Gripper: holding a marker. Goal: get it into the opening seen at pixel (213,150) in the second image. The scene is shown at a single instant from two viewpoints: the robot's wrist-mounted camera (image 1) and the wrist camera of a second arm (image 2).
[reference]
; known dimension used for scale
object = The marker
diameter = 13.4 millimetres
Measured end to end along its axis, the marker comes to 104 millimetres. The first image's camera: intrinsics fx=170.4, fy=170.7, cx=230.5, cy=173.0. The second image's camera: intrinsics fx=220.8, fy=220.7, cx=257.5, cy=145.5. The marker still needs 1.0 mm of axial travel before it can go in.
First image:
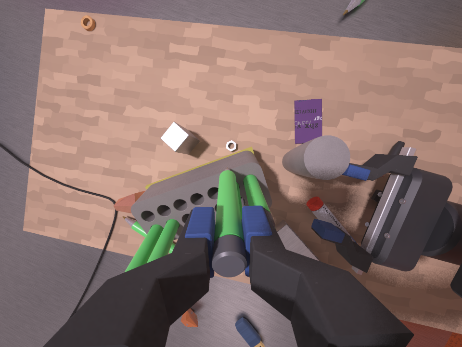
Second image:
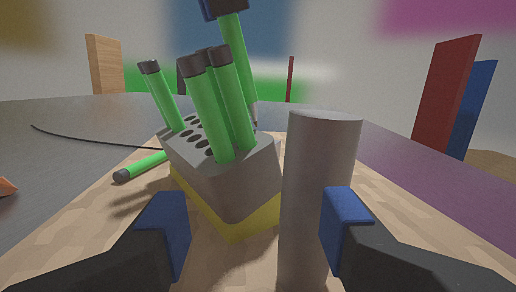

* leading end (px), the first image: (227, 168)
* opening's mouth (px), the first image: (238, 202)
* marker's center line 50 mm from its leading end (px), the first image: (227, 194)
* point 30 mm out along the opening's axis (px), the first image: (241, 221)
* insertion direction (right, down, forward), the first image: [-0.03, -0.38, 0.92]
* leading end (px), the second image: (256, 126)
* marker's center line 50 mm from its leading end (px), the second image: (239, 63)
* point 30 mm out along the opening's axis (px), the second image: (198, 113)
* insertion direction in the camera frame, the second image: [0.23, 0.85, 0.48]
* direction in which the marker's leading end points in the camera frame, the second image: [0.23, 0.85, 0.48]
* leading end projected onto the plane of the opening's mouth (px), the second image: (256, 127)
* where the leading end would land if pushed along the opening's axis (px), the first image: (227, 167)

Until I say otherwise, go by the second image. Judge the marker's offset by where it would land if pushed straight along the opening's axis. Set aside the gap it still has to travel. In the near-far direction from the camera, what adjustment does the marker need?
Move it nearer the camera.

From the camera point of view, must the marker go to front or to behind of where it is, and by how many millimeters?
To front, 14.5 mm

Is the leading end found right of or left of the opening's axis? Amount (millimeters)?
right, 37.6 mm

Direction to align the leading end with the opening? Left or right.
left
